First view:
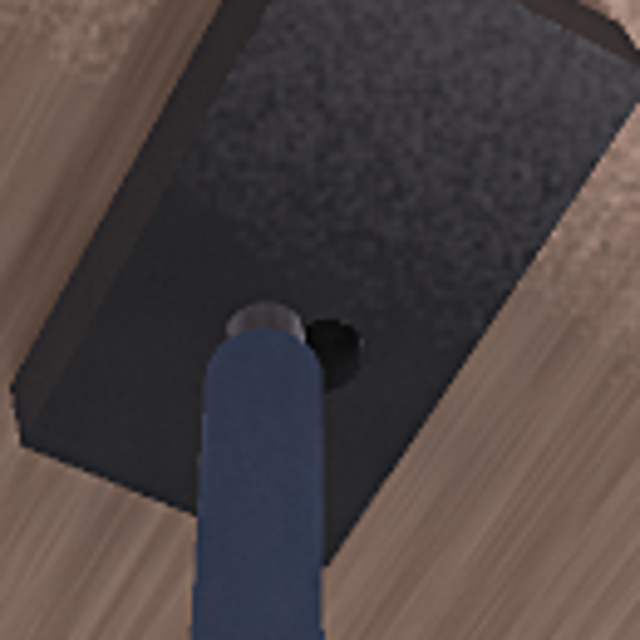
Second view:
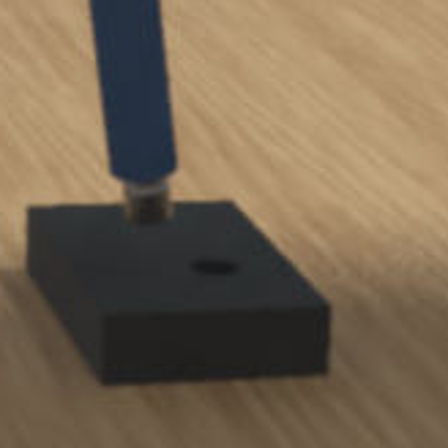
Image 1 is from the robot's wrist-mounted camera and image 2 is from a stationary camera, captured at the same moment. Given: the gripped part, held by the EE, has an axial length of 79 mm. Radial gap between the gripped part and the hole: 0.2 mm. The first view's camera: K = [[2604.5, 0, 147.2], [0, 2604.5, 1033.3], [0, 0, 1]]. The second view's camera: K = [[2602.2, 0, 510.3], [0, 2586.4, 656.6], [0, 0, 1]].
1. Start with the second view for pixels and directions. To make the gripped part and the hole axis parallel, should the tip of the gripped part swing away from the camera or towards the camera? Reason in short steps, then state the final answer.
If it were straight, the gripped part would be seen about 74° from end-on
It's seen about 66° from end-on
Its back end leans 74 - 66 = 8° towards the camera, so its tip points away from the camera
Answer: Towards

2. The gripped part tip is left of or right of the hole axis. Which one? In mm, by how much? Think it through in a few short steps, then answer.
Tip at [149, 216], hole at [214, 267]
Gap along the axis ≈ 5.3 mm
Pushed straight in, it lands at [148, 264]
Its miss has a component of 66.2 px left
Scale that way ≈ 9.49 px/mm
Offset = 66.2 / 9.49 = 7.0 mm
Answer: 7.0 mm left

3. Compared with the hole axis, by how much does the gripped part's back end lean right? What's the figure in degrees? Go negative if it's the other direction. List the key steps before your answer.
Tip at [149, 216]
20 mm back along its center line: [128, 33]
If it were straight, that would be at [153, 26]
The difference has a component of 24.3 px left
At about 9.97 px/mm, that's 24.3 / 9.97 = 2.4 mm
Its back end leans asin(2.4 / 20) = 7° that way, so its tip points right
Answer: -7
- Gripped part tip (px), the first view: [265, 335]
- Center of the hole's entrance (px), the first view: [325, 356]
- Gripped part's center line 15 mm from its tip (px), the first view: [261, 468]
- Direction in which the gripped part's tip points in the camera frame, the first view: [0.05, -0.70, 0.71]
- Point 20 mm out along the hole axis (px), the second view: [220, 81]
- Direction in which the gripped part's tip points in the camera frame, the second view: [0.03, 0.83, 0.56]
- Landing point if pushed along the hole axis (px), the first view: [251, 294]
